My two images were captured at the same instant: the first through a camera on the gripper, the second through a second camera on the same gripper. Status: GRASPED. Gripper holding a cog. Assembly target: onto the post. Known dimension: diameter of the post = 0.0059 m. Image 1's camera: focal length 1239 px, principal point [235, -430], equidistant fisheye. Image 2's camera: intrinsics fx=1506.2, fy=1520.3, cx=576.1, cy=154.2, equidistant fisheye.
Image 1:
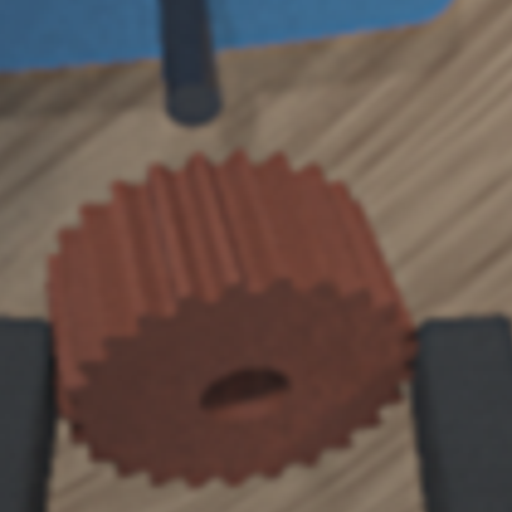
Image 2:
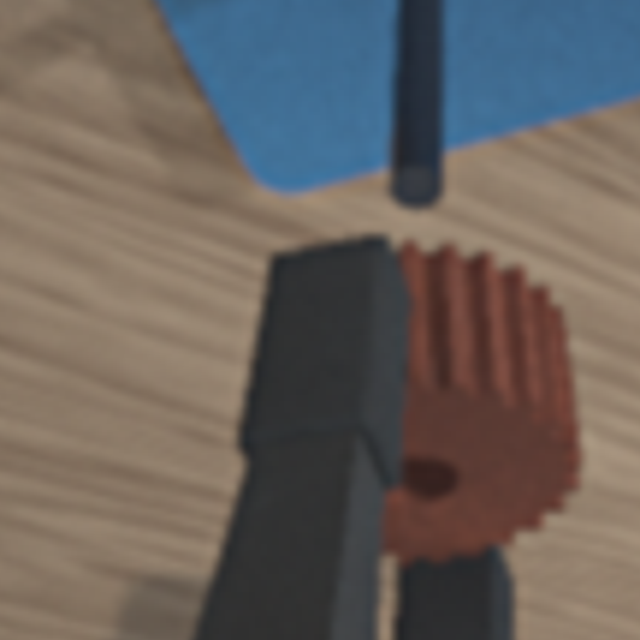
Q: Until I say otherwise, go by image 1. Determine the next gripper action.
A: Tilt the cog's back end 7° to the left, pivoting on its leading end. Then slide it straight on.
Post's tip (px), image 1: [193, 106]
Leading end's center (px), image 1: [209, 267]
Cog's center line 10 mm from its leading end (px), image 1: [233, 352]
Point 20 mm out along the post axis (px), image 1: [208, 250]
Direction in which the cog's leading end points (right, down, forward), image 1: [-0.20, -0.26, 0.94]
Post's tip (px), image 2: [416, 188]
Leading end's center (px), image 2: [412, 344]
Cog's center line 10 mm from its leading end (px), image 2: [416, 436]
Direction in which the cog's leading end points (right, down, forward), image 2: [-0.10, -0.70, 0.70]
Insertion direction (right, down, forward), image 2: [-0.07, -0.62, 0.78]
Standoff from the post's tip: 21.9 mm
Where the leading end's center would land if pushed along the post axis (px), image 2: [415, 189]
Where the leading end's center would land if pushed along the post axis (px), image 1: [193, 107]

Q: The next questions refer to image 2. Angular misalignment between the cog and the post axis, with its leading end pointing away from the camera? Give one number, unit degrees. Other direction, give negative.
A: -6

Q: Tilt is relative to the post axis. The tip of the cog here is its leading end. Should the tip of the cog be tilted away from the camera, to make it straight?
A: Yes
